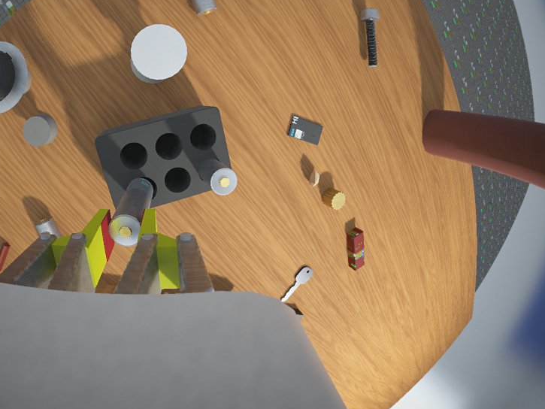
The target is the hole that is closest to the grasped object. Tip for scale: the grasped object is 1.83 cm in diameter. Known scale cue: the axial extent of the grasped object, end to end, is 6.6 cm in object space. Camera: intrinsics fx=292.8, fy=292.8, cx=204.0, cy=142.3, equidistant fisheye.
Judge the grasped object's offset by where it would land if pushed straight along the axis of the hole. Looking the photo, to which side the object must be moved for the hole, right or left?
Right
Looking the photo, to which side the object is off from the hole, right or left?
Left
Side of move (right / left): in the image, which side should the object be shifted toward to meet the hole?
Right
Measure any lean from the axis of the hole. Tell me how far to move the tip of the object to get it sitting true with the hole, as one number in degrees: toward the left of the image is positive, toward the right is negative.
9°
